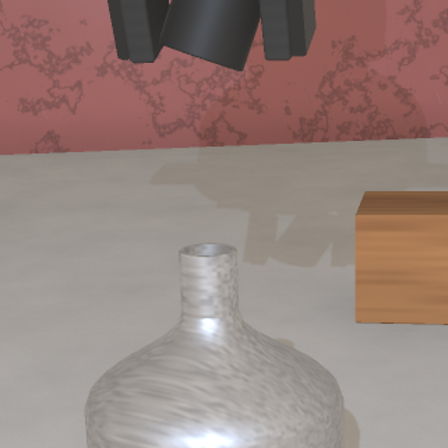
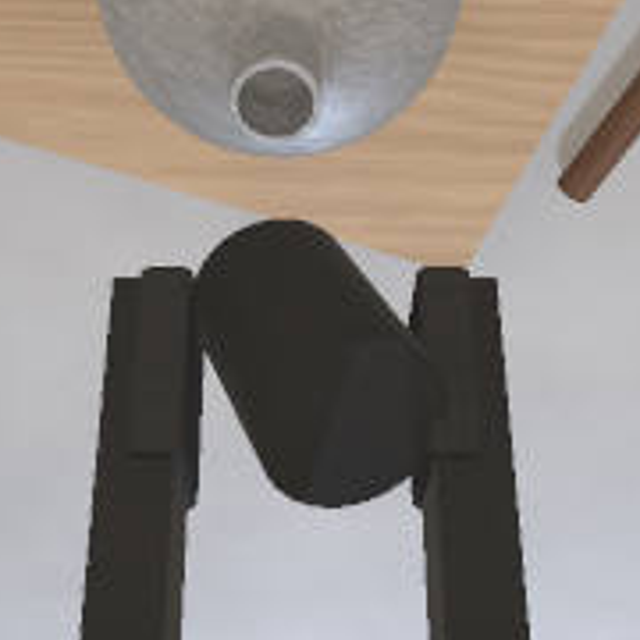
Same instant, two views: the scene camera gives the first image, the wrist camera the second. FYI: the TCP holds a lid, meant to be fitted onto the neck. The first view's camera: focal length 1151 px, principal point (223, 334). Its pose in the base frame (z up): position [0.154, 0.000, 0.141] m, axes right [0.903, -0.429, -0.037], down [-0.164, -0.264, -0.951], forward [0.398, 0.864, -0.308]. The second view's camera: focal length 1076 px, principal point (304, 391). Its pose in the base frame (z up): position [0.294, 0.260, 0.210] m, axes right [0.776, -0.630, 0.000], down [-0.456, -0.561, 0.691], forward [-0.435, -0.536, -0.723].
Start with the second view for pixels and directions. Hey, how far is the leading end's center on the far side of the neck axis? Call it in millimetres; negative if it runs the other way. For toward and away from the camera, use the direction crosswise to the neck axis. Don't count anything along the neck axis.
0.6

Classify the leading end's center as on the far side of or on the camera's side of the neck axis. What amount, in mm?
Far side, 0.6 mm

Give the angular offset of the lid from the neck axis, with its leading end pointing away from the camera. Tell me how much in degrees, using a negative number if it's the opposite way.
10

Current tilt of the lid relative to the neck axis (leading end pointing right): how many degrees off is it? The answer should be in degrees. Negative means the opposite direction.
-18

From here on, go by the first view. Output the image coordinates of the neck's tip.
(207, 249)

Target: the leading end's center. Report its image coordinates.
(200, 58)

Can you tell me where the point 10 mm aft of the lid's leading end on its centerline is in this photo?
(216, 7)

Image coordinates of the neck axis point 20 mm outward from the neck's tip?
(203, 152)

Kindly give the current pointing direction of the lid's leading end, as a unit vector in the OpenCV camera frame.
[-0.32, 0.92, 0.23]

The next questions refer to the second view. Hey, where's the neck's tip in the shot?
(275, 103)

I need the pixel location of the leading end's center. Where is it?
(271, 295)

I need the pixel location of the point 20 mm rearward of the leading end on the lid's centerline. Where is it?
(339, 401)

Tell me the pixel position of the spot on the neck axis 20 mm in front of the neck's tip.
(271, 190)

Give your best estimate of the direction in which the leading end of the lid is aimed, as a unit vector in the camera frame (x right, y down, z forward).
[-0.32, -0.54, 0.78]

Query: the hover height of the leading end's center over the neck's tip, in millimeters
38.4 mm

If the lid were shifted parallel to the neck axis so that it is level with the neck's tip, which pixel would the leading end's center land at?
(278, 108)

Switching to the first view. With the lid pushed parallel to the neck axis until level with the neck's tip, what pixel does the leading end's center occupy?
(208, 250)
